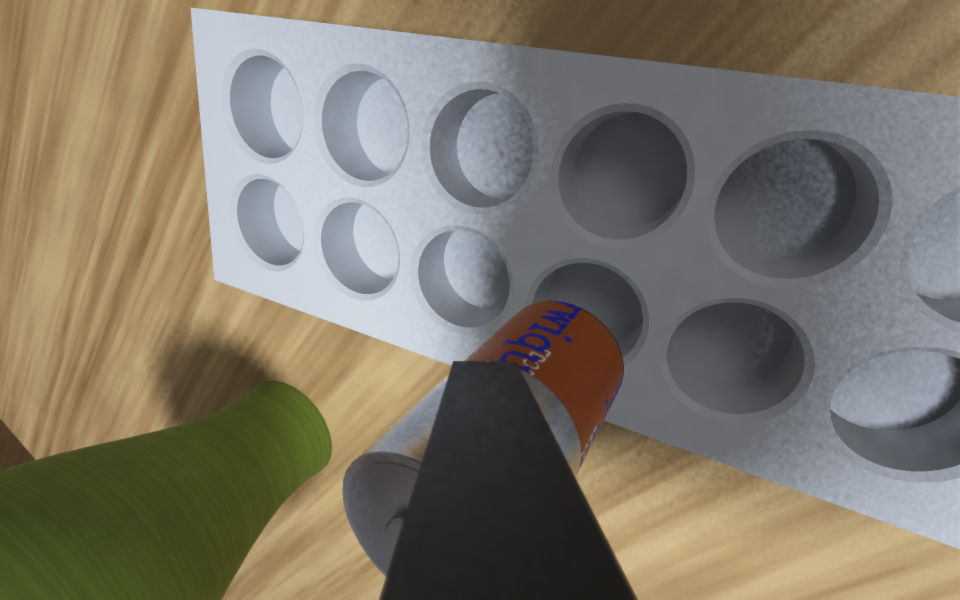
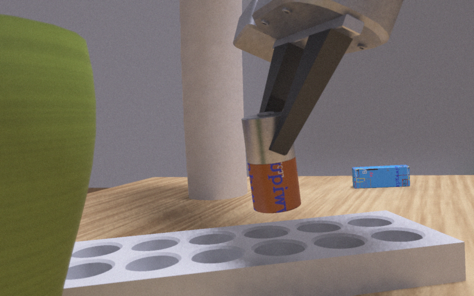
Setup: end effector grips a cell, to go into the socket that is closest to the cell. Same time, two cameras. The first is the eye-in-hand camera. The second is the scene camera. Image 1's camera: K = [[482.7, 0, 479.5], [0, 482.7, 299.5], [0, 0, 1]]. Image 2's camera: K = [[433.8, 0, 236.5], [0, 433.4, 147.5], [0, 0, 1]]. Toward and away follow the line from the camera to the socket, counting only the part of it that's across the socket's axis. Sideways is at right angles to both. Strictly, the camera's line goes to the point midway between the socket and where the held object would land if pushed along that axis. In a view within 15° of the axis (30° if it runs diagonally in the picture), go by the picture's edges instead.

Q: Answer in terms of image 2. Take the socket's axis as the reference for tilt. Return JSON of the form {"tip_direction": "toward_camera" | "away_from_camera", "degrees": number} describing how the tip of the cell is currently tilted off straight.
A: {"tip_direction": "away_from_camera", "degrees": 5}
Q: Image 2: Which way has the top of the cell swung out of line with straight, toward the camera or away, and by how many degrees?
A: Toward the camera, 5°
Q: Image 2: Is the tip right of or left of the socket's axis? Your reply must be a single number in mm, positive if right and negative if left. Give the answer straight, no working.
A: 0.3
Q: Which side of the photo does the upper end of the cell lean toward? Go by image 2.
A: The left.
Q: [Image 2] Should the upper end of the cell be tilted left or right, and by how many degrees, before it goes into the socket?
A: Right, 4 degrees
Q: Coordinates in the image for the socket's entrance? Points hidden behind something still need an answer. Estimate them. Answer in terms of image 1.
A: [583, 318]
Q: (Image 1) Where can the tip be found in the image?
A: [560, 358]
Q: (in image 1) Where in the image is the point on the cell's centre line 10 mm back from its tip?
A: [542, 382]
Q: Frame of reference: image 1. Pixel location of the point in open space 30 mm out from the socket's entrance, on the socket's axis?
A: [549, 372]
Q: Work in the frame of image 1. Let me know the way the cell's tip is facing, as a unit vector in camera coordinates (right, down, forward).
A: [0.48, -0.36, 0.80]
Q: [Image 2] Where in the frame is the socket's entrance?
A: [279, 247]
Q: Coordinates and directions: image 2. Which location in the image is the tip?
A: [277, 206]
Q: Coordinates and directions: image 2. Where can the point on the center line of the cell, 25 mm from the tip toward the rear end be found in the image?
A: [271, 161]
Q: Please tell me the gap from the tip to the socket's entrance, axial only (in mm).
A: 22.8
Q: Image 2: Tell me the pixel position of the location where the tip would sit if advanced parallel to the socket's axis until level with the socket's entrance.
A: [279, 247]
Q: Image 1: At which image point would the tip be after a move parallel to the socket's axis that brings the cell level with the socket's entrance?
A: [584, 319]
